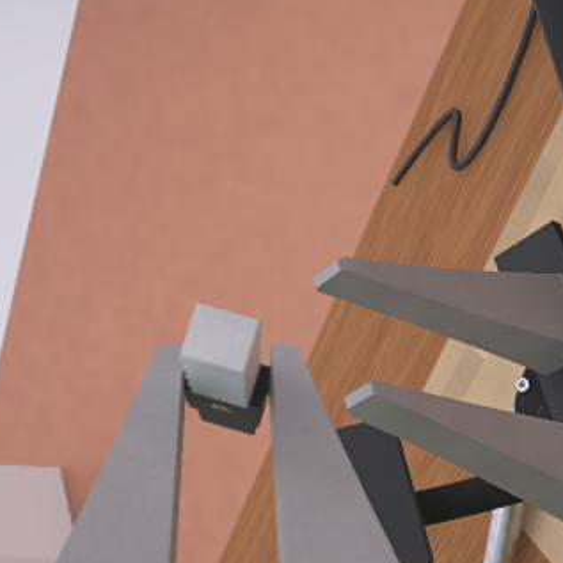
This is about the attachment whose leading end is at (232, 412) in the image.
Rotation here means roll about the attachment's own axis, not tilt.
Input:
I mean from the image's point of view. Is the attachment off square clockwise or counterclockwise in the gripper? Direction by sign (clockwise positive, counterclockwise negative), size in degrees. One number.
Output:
17
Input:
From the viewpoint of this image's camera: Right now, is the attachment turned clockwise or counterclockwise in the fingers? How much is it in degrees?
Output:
clockwise, 17 degrees
